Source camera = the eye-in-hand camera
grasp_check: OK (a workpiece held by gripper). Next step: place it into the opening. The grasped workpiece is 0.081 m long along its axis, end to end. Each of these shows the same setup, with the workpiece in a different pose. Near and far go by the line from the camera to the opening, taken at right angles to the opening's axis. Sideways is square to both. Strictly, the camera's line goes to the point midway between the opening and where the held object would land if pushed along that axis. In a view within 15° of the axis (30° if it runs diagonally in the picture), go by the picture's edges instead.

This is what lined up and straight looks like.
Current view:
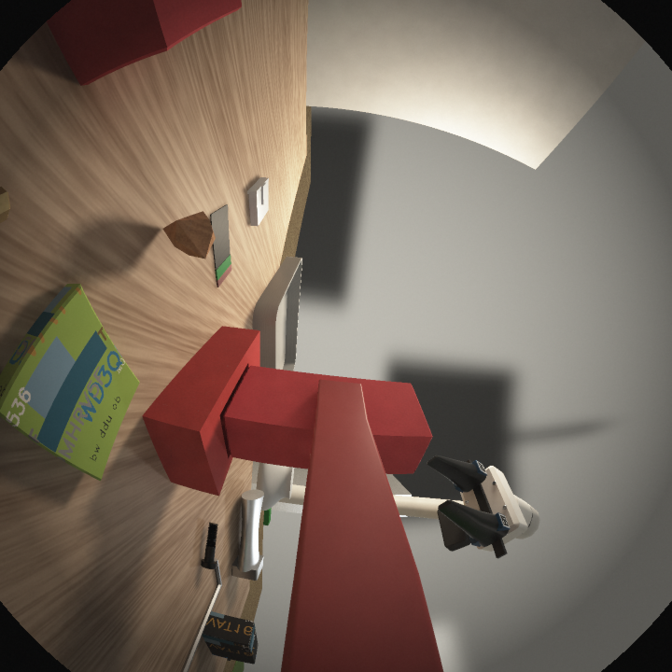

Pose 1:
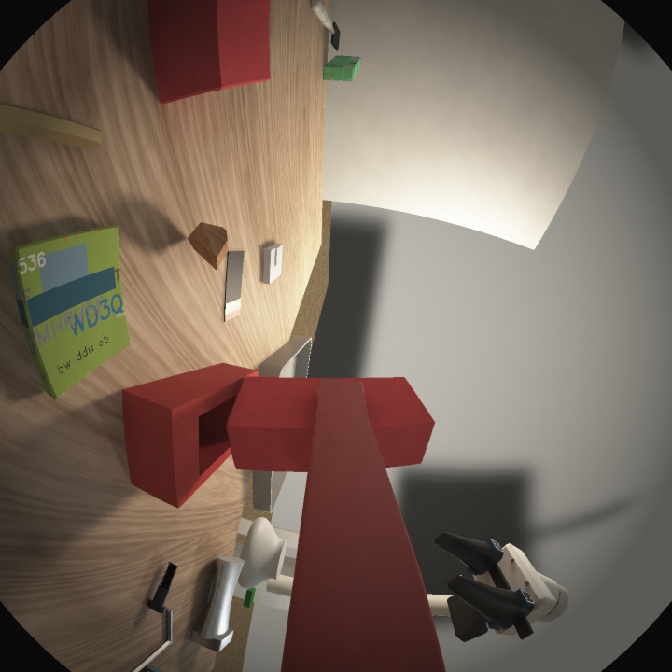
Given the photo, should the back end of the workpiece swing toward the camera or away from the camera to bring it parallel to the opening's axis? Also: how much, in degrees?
toward, 5.7°
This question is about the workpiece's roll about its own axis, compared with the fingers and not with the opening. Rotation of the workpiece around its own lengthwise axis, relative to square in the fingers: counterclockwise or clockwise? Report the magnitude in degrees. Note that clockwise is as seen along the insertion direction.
clockwise, 4.6°
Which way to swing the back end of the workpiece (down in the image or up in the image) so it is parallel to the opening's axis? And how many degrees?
down, 11.7°
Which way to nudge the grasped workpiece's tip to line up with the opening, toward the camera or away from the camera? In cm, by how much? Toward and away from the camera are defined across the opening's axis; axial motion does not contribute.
toward, 0.48 cm
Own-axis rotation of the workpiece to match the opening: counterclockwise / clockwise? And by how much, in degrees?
clockwise, 17.8°
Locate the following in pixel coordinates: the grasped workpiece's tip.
[238, 420]

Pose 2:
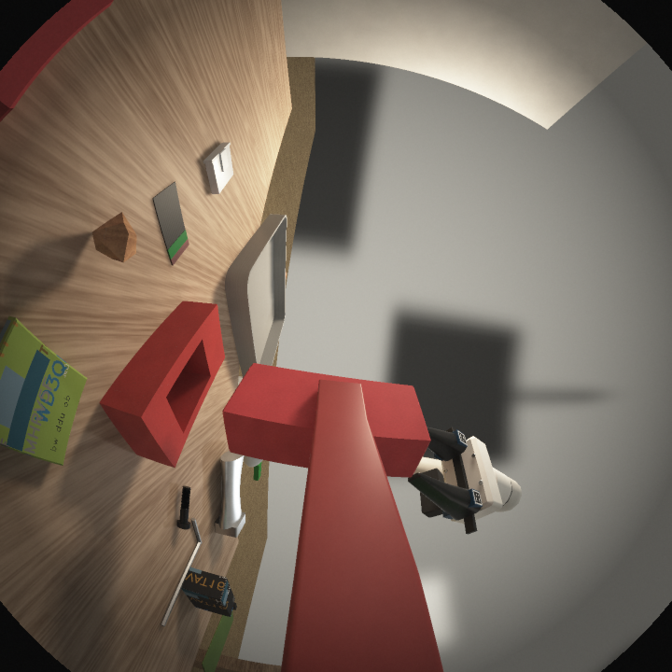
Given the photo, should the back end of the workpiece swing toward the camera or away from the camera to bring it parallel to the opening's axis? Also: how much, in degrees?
away, 2.3°
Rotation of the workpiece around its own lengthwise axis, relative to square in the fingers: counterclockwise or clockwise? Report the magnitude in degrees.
0.0°
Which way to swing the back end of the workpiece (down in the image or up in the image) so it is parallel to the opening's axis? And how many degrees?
up, 2.2°
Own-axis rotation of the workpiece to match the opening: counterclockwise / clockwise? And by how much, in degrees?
counterclockwise, 11.3°
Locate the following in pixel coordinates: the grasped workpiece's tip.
[239, 404]

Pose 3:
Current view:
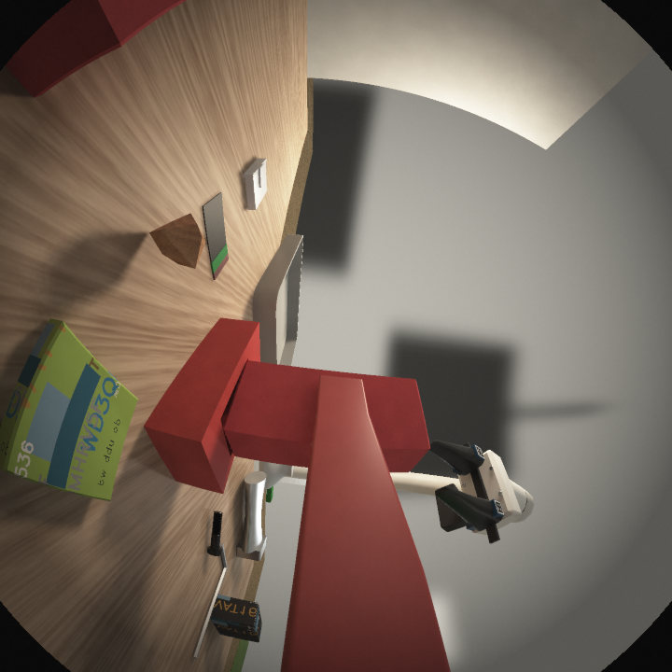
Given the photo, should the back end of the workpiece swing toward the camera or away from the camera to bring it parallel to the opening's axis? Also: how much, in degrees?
away, 0.3°
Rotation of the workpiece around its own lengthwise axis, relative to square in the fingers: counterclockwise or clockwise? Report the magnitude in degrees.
counterclockwise, 14.8°
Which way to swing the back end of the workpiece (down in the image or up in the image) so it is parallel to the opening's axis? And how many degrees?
up, 0.1°
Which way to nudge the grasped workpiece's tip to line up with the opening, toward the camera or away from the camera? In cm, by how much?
away, 0.02 cm
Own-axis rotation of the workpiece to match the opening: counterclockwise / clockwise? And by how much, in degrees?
clockwise, 8.3°
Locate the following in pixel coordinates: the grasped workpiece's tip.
[238, 407]

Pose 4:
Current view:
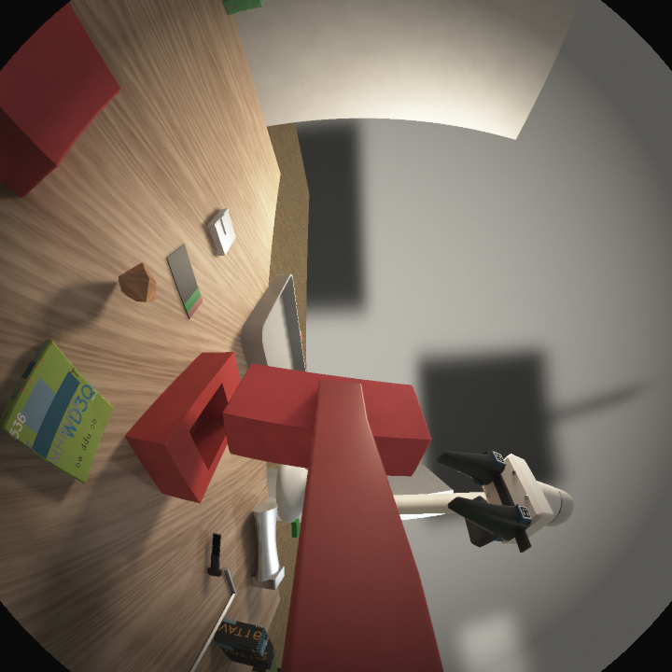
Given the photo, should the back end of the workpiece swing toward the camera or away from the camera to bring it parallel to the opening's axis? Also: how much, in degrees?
toward, 6.9°
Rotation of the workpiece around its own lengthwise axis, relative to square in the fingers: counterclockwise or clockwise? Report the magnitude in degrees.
counterclockwise, 0.2°
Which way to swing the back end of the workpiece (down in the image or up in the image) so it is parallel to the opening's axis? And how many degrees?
up, 8.3°
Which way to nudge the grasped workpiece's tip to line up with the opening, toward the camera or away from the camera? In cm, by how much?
away, 0.83 cm
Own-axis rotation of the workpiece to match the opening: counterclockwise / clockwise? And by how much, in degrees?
clockwise, 1.6°
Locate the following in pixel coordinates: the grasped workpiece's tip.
[239, 406]

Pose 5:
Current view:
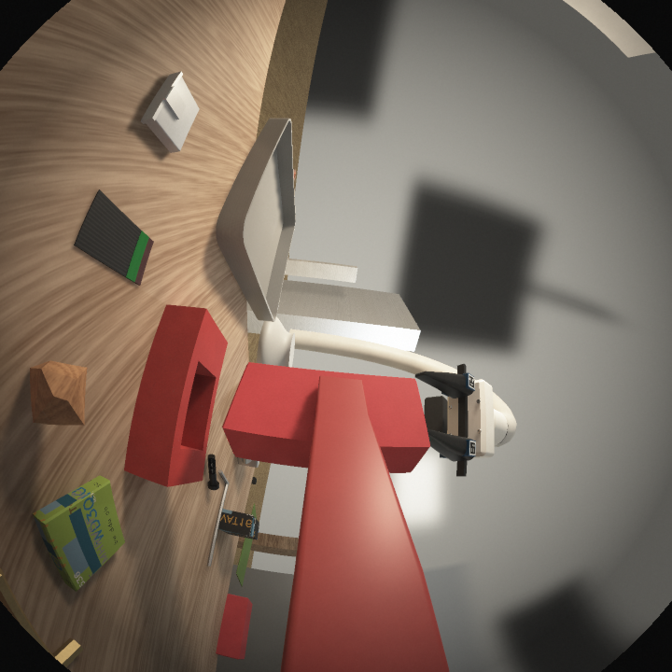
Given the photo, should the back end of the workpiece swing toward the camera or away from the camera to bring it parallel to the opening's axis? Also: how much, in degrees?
away, 2.1°
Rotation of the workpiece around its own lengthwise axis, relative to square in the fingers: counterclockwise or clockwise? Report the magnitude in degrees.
counterclockwise, 12.6°
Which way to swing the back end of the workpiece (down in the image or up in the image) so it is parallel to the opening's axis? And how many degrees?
down, 0.1°
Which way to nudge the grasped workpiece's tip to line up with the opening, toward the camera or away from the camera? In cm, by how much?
toward, 0.03 cm
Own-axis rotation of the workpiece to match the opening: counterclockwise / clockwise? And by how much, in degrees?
counterclockwise, 27.7°
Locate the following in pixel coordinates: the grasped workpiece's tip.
[239, 408]

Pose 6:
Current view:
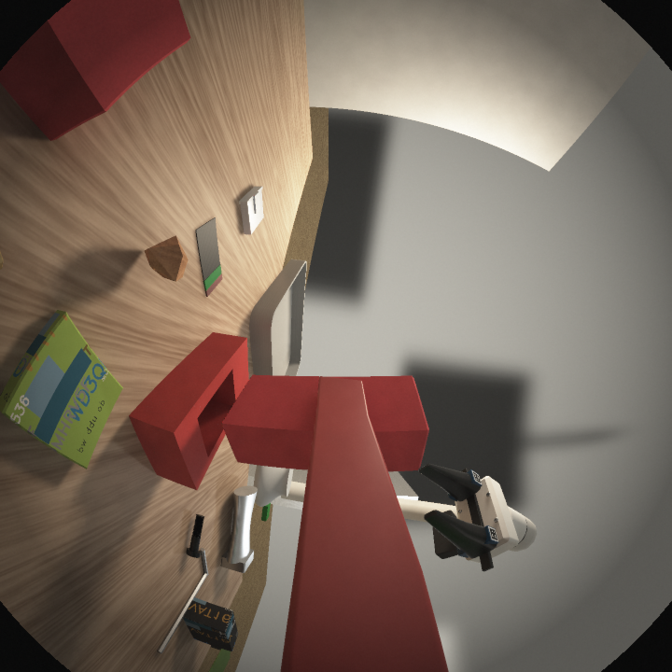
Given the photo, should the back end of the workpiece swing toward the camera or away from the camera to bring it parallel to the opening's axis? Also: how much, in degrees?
away, 7.8°
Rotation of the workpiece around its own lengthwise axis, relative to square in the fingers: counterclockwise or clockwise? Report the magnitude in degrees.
counterclockwise, 0.1°
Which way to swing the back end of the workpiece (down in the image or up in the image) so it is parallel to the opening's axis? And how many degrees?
down, 6.5°
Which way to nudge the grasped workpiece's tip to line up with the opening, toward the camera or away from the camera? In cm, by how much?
toward, 0.03 cm
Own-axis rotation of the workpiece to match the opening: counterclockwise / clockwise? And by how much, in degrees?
counterclockwise, 1.0°
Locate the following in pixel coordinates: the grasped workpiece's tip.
[242, 416]

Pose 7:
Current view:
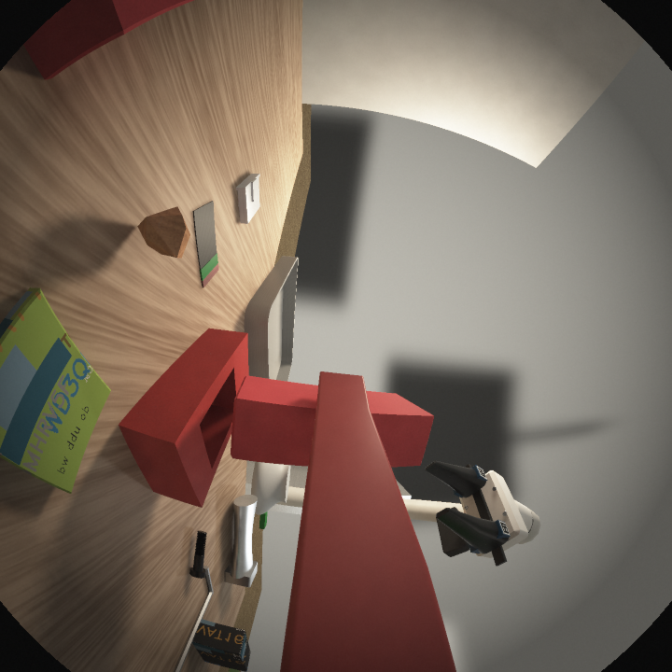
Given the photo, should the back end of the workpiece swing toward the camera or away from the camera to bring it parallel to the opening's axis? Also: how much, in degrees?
toward, 11.2°
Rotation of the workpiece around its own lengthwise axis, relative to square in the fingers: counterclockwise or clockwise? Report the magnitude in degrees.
clockwise, 21.6°
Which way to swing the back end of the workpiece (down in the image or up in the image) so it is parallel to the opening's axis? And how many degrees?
down, 1.3°
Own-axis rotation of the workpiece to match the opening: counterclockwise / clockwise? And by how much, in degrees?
counterclockwise, 22.2°
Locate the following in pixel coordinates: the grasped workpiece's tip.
[237, 411]
